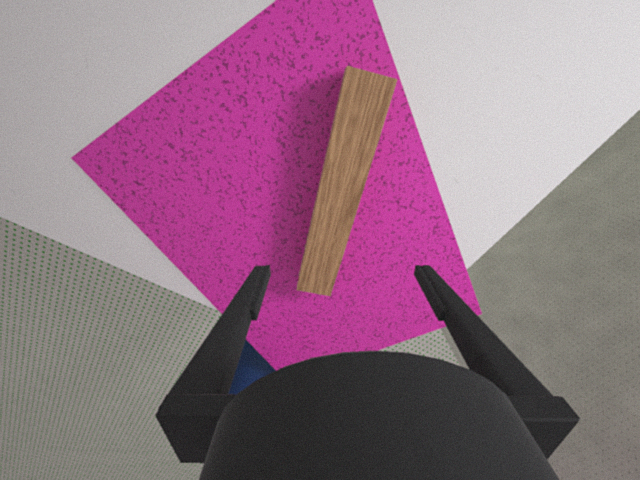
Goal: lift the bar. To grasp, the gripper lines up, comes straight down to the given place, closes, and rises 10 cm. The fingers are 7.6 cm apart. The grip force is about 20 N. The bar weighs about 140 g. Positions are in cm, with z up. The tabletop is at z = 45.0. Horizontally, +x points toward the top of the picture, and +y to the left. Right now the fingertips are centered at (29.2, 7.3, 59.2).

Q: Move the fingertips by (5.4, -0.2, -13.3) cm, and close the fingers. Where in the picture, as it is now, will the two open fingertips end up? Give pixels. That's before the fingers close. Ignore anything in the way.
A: (294, 134) and (380, 133)

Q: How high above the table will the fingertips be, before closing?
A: 1.0 cm

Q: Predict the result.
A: It's held firmly, and lifts cleanly.
